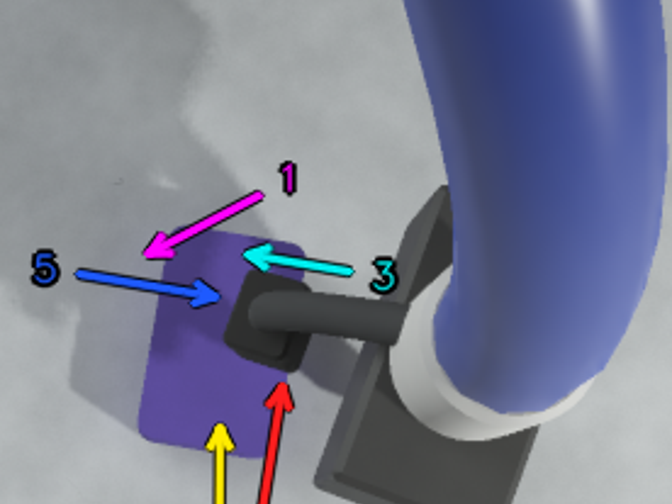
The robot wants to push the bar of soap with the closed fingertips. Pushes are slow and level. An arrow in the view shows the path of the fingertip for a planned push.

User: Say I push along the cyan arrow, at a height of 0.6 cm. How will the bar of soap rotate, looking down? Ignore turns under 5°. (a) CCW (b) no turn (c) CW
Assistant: a
